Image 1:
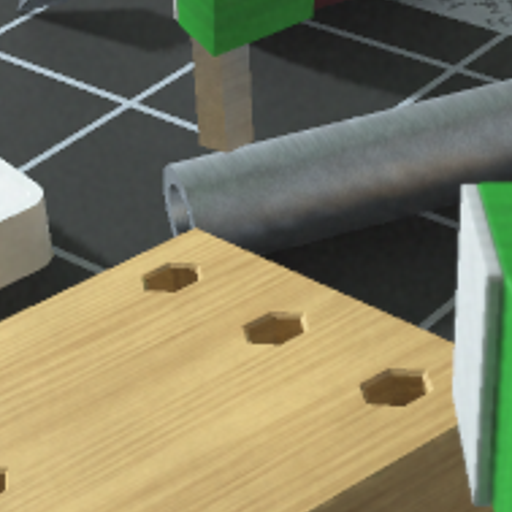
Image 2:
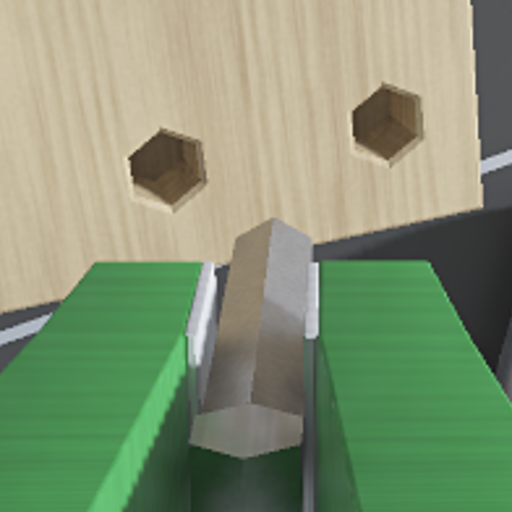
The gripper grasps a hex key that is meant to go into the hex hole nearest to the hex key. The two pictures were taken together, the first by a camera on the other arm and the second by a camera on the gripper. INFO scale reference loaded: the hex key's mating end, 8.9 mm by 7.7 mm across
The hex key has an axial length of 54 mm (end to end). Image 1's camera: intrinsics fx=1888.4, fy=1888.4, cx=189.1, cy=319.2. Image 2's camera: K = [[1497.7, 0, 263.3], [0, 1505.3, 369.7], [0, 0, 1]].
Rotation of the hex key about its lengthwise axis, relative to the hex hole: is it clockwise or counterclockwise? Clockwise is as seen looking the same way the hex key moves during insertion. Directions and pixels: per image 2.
clockwise
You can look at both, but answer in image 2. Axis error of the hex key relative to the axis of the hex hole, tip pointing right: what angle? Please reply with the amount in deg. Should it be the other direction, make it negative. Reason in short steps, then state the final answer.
Tip at [274, 257]
50 mm back along its center line: [247, 489]
If it were straight, that would be at [456, 496]
The difference has a component of 201.8 px left
At about 13.39 px/mm, that's 201.8 / 13.39 = 15.1 mm
Its tail end leans asin(15.1 / 50) = 18° that way, so its tip points right
Final answer: 18
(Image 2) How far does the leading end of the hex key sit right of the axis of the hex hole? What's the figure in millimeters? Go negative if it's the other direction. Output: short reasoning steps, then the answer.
Tip at [274, 257], hex hole at [166, 171]
Gap along the axis ≈ 29.8 mm
Pushed straight in, it lands at [207, 170]
Its miss has a component of 41.9 px right
Scale that way ≈ 8.27 px/mm
Offset = 41.9 / 8.27 = 5.1 mm
Final answer: 5.1
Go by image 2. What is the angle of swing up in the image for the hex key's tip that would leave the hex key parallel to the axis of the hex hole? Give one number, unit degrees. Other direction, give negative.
2
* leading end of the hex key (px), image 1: [226, 136]
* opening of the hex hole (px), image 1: [275, 327]
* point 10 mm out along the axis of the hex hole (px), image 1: [264, 269]
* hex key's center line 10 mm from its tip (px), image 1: [222, 81]
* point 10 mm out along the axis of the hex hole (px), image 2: [184, 197]
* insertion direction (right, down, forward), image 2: [-0.26, -0.41, 0.87]
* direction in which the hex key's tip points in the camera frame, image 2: [0.04, -0.40, 0.92]
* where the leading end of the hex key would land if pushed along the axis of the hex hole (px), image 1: [260, 315]
